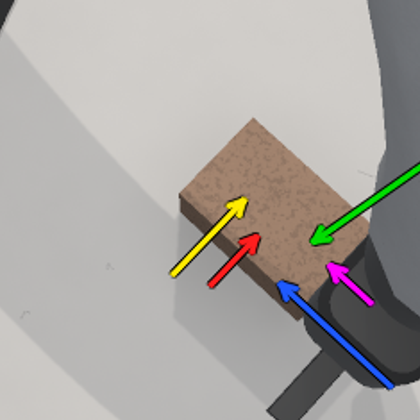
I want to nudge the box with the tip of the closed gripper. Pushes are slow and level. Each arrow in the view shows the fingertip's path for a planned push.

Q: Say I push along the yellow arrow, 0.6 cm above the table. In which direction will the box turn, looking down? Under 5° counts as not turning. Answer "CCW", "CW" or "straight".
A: CW
